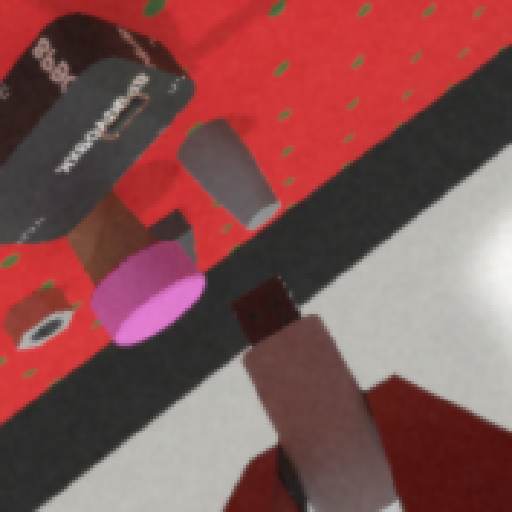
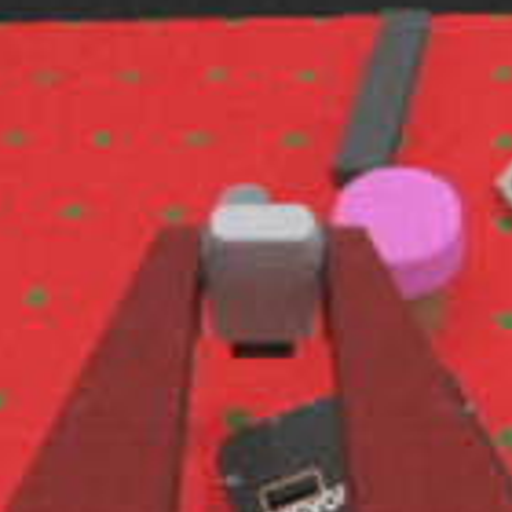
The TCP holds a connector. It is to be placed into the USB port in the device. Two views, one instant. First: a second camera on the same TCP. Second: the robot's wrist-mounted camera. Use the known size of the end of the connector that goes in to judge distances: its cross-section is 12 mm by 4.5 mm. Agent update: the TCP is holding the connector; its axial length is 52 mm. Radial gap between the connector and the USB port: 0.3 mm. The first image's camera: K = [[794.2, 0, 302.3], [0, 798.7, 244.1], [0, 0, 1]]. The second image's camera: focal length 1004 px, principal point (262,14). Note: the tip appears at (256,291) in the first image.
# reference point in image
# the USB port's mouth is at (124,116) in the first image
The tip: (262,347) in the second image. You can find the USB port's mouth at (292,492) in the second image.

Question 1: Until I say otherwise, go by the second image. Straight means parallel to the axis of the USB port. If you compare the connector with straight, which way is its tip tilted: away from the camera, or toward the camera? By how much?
Away from the camera, 18 degrees
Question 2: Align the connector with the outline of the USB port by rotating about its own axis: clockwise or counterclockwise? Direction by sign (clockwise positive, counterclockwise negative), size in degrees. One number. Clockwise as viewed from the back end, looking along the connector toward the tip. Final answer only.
-19
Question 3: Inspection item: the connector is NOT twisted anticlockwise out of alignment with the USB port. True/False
True
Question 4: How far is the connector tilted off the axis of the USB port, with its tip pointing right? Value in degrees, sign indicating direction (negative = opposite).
-5
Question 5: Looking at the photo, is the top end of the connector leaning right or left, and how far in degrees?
Right, 5°
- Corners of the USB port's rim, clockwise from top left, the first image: (135,95), (147,98), (113,136), (100,134)
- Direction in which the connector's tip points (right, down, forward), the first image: [-0.44, -0.76, 0.48]
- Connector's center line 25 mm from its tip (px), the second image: (262,295)
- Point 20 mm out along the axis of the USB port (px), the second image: (280,441)
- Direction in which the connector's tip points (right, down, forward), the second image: [0.00, 0.62, 0.79]
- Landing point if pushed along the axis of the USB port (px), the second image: (296,490)
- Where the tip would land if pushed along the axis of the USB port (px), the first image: (122,119)
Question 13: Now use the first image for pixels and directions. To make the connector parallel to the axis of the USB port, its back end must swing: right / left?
Right
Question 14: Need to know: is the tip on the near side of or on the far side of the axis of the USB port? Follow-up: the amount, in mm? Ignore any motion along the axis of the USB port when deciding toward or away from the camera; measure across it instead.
0.4 mm to the far side
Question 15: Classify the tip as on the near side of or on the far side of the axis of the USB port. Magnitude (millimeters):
0.4 mm to the far side
